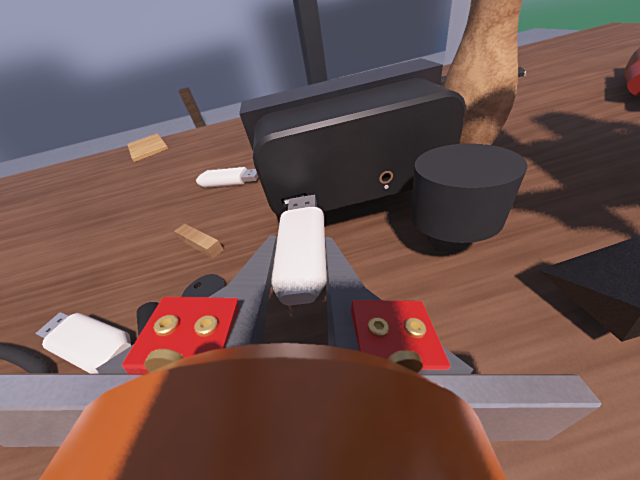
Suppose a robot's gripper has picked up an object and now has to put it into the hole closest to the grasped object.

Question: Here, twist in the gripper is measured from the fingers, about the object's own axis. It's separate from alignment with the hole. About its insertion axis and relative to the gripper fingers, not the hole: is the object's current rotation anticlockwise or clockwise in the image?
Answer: anticlockwise
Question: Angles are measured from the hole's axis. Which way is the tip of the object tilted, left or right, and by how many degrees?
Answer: Right, 9.0 degrees
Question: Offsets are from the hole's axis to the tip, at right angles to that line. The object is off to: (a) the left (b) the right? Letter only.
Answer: b
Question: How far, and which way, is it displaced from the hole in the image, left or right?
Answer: 3.8 mm right
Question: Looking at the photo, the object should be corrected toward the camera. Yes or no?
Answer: No
